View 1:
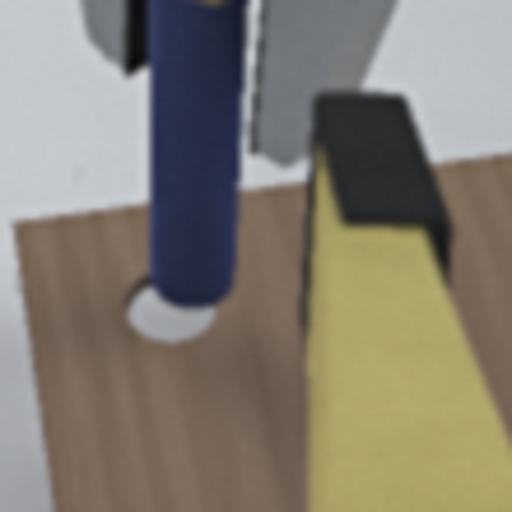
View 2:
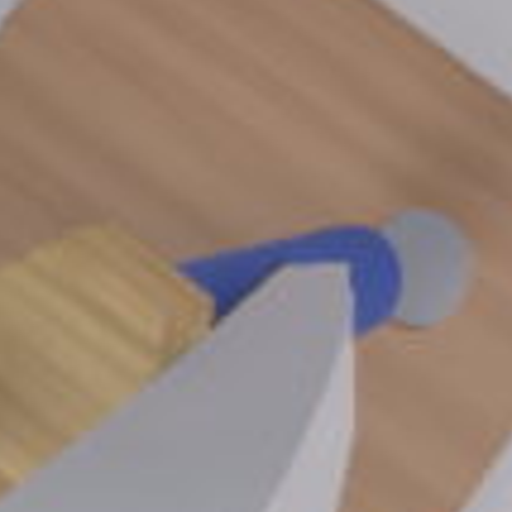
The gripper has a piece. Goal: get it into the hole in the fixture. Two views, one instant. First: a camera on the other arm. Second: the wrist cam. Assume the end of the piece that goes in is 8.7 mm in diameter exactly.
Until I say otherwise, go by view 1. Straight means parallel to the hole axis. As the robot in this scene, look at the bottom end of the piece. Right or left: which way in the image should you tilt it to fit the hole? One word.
right
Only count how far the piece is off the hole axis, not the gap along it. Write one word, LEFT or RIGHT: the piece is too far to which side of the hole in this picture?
RIGHT
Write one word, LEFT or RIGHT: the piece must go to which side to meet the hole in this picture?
LEFT
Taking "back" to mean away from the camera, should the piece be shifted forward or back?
back
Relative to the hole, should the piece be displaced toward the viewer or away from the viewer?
Away from the viewer
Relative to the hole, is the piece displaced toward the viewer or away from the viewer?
Toward the viewer
